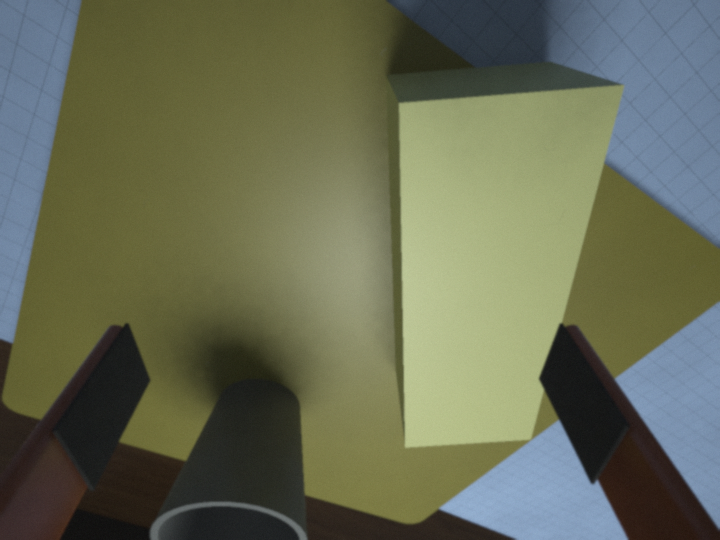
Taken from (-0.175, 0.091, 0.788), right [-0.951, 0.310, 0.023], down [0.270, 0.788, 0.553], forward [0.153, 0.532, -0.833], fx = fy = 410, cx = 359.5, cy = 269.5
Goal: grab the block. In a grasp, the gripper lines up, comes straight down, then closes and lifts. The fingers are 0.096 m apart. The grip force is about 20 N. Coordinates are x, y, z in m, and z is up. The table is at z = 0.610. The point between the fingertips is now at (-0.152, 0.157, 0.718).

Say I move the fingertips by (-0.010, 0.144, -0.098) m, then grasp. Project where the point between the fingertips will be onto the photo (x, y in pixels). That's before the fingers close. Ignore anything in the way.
(438, 392)

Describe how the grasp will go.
A finger catches its edge, and pushes it aside.

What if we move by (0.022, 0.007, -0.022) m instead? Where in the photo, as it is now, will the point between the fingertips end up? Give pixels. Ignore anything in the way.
(285, 330)

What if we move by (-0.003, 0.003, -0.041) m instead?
(361, 265)

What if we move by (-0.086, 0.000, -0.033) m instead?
(649, 188)

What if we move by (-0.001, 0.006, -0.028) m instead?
(359, 297)

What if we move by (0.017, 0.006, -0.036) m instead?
(302, 296)

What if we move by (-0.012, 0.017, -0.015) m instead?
(405, 345)

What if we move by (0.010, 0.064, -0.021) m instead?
(379, 437)
